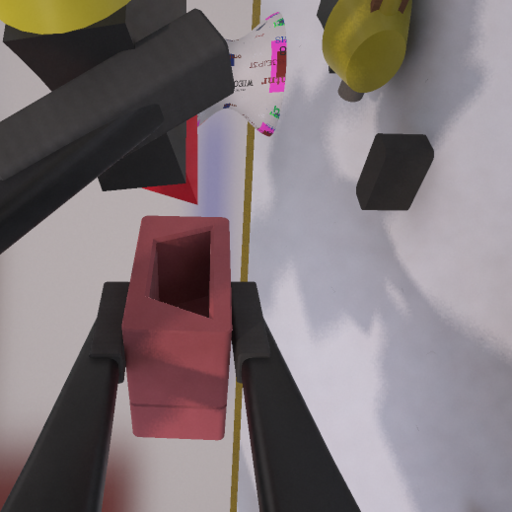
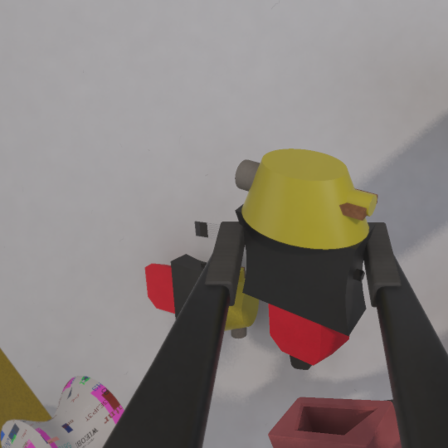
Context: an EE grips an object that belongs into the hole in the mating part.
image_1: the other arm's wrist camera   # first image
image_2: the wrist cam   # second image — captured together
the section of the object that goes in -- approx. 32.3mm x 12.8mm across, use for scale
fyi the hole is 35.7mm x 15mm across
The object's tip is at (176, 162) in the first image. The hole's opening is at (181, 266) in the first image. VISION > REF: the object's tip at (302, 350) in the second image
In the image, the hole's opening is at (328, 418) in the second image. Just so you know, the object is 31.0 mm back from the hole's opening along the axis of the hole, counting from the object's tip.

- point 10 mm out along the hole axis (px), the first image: (181, 235)
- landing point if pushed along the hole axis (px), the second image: (329, 419)
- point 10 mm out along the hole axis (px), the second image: (320, 396)
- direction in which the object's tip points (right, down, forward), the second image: [0.00, 0.83, 0.56]
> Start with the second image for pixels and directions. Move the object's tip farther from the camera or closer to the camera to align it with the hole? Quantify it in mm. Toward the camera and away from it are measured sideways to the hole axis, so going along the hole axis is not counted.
farther, 1.3 mm
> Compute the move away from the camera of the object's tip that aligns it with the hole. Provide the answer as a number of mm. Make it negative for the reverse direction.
1.3
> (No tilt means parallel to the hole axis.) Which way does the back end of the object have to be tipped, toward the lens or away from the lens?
Away from the lens
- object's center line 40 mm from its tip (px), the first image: (125, 30)
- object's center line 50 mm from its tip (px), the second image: (303, 247)
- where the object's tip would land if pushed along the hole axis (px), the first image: (177, 268)
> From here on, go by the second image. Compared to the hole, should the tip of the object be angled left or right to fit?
Right.
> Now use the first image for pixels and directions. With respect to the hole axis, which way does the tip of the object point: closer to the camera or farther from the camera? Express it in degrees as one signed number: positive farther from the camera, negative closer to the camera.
29
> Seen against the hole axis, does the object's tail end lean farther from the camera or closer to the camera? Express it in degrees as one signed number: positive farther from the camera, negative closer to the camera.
-29
